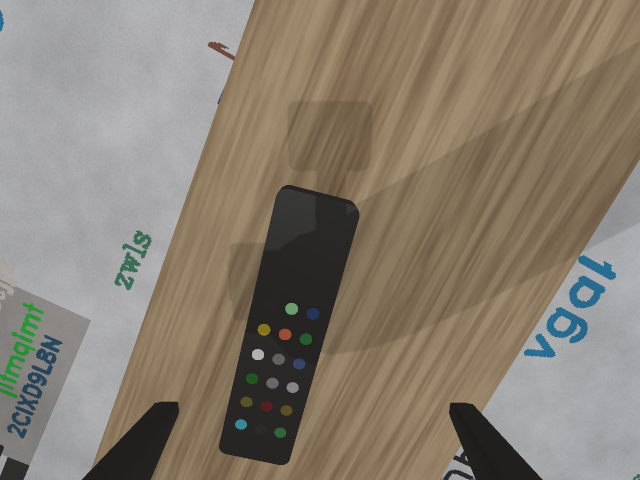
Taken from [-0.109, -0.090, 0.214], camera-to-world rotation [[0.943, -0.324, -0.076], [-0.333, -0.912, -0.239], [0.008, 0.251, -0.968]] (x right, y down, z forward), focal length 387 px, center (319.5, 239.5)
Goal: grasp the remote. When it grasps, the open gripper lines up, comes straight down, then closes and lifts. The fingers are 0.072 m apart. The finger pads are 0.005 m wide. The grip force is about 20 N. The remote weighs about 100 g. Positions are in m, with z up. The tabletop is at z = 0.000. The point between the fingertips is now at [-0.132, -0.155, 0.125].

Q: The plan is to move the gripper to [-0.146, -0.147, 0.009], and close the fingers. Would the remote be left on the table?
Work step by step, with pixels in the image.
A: Open fingertips: [223, 262] and [352, 263]
Their height above the table: 0.009 m
Way in: clear.
The fingers overlap it by 0.009 m from their tips.
Width at the pads: 0.046 m
Once gripped, the pads press on it about 10° from head-on.
Weight: about 100 g
Center of mass: [284, 332], 0.044 m horizontally from the middle of where it's gripped
The pads can hold that.
Answer: No
